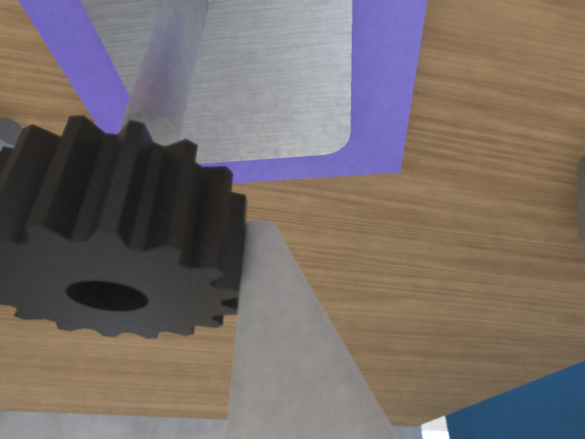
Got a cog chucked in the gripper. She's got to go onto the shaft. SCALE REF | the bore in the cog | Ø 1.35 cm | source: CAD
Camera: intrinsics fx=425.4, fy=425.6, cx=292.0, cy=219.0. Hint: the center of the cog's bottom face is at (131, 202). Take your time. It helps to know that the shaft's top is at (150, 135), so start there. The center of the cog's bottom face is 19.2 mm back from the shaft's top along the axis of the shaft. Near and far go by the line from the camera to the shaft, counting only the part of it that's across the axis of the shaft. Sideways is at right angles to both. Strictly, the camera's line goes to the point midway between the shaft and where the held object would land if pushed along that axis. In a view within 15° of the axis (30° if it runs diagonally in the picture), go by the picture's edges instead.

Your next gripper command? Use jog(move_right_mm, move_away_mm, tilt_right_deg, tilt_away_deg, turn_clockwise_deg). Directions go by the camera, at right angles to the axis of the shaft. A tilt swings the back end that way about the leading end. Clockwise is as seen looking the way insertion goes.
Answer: jog(0.1, 0.1, -1, -2, 0)
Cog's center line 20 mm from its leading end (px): (108, 296)
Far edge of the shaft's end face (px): (145, 153)
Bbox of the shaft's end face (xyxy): [119, 112, 180, 155]
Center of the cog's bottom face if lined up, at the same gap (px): (131, 202)
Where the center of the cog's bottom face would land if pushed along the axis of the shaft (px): (150, 134)
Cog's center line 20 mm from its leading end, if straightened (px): (106, 294)
